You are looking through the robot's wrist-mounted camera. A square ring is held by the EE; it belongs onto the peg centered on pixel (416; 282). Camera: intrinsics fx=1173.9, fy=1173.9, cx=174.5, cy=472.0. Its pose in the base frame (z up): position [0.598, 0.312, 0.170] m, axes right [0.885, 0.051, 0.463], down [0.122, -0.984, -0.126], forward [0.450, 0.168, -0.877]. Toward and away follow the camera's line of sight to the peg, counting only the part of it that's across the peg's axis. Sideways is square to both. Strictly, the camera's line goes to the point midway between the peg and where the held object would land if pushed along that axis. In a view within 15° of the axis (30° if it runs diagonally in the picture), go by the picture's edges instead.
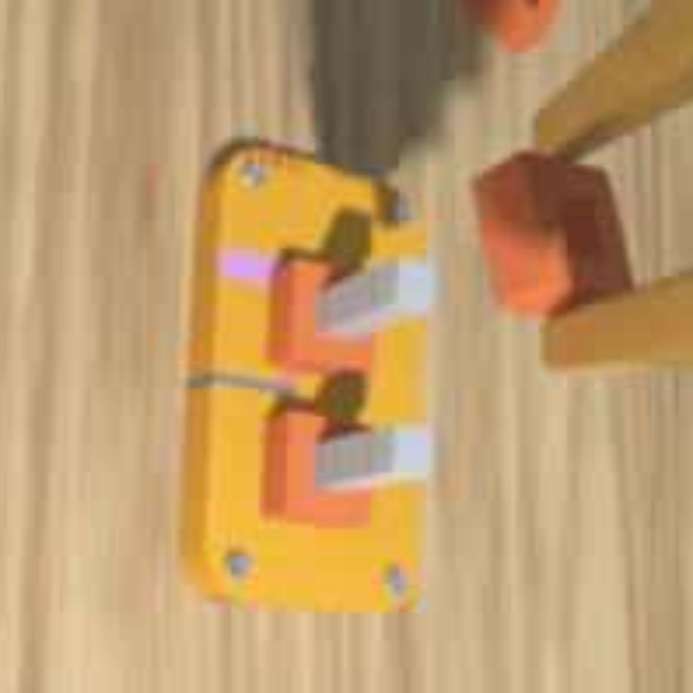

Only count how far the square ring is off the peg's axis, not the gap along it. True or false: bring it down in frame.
False
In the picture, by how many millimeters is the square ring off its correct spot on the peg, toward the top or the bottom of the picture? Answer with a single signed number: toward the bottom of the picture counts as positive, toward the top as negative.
+1.8 mm
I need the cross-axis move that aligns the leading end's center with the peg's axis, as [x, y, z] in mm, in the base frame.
[9.3, 7.1, 0.0]
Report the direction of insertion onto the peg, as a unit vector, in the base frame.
[0.00, 0.00, -1.00]
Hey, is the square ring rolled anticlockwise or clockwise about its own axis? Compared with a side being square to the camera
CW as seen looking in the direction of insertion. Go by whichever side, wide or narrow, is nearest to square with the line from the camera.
Clockwise
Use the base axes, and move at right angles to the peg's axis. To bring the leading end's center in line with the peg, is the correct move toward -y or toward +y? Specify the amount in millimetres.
+y, 7.1 mm
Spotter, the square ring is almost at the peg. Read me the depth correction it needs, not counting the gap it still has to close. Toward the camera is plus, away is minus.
-11.6 mm
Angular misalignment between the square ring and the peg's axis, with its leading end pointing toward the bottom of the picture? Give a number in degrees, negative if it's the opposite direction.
+4
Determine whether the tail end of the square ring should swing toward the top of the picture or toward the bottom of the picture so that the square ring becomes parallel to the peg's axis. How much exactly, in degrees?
Down, 4°
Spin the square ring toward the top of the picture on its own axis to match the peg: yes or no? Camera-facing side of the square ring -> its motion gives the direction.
Yes
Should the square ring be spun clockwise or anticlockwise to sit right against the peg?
clockwise
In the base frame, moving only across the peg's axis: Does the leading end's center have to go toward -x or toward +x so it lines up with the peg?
+x
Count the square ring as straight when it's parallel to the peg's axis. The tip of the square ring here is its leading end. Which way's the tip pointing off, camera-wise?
Toward the camera.
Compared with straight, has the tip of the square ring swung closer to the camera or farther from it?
closer
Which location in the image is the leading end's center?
[526, 252]
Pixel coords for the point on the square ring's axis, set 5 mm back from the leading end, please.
[561, 235]
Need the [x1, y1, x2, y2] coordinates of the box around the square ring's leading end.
[466, 178, 583, 322]
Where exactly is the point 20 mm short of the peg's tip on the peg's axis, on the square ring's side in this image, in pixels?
[513, 242]
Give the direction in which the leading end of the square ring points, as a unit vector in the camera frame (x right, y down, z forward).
[-0.56, 0.25, 0.79]
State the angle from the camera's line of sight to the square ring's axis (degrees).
57°
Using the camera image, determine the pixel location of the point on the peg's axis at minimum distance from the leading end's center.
[582, 213]
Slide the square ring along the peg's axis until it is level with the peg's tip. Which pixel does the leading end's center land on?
[364, 317]
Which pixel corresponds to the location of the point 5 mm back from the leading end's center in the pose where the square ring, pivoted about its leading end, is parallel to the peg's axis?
[557, 239]
